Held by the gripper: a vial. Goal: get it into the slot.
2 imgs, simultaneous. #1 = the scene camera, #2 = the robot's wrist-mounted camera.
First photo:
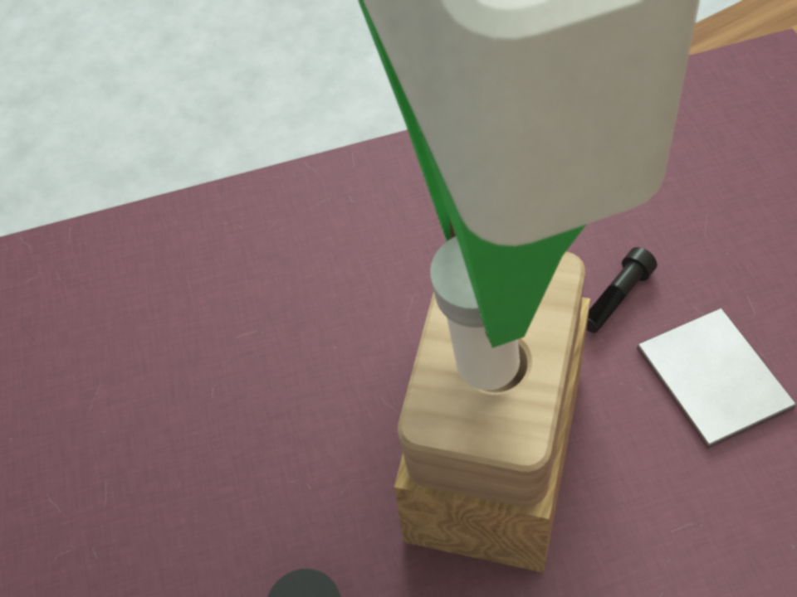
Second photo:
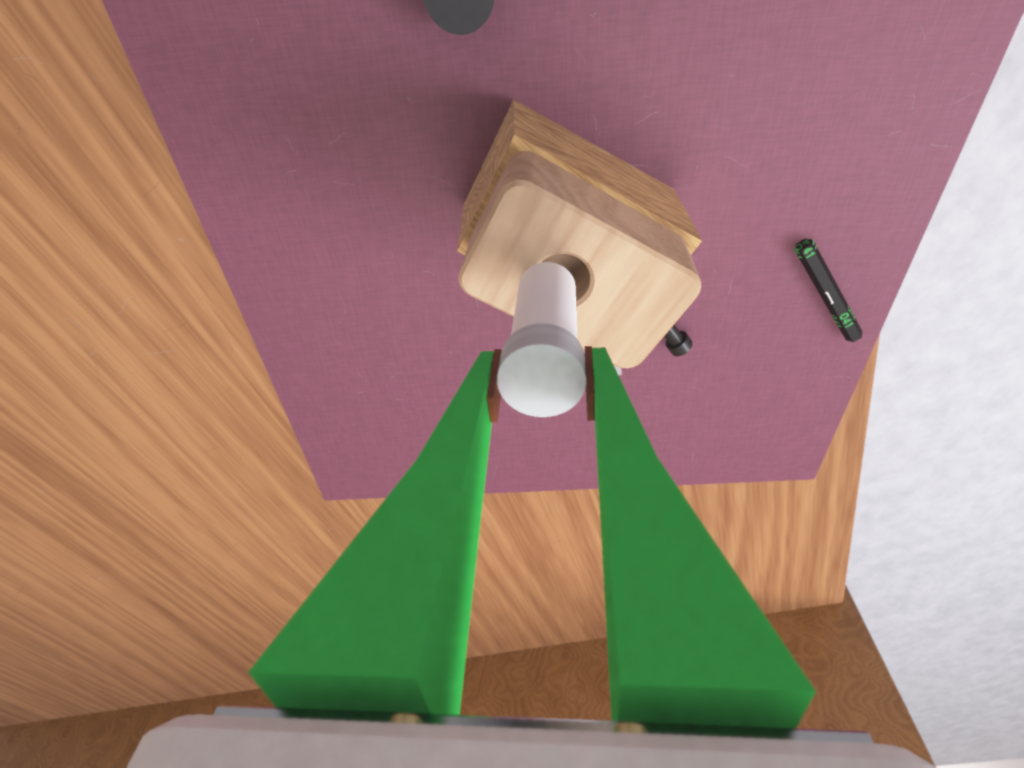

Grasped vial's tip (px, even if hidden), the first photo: (488, 362)
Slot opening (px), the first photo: (495, 361)
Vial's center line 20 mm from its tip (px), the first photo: (484, 337)
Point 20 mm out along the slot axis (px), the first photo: (494, 335)
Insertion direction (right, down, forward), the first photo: [0.09, 0.50, 0.86]
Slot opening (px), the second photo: (562, 281)
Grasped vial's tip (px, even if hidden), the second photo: (546, 287)
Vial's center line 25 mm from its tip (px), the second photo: (545, 318)
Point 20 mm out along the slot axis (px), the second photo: (561, 306)
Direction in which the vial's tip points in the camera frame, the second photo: [0.08, -0.59, 0.81]
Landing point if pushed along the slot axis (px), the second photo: (547, 272)
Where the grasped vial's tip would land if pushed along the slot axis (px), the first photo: (488, 378)

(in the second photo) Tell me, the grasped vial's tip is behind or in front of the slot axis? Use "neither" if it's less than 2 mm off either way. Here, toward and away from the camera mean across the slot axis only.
In front

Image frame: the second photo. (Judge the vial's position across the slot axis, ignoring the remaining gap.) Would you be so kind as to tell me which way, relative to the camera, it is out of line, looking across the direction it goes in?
Toward the camera

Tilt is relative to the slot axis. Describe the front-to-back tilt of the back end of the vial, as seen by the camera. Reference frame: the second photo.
Leaning toward the camera

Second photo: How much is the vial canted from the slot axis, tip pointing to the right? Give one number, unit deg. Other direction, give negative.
0

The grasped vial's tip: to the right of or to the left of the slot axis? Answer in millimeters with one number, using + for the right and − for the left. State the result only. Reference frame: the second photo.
-6.1
